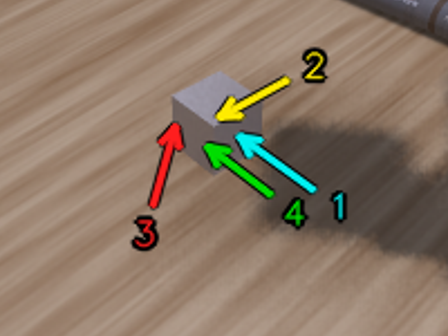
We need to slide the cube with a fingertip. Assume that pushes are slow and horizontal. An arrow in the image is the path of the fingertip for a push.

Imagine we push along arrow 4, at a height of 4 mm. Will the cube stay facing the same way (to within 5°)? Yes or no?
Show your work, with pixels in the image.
The push goes from (270, 194) to (208, 147).
In the image, it goes mostly left.
The center of mass is at (216, 122). Projected to the push's height, it's at (216, 136).
The push's line passes below the center of mass.
Pushing left, below the center of mass, turns it clockwise.
Answer: No
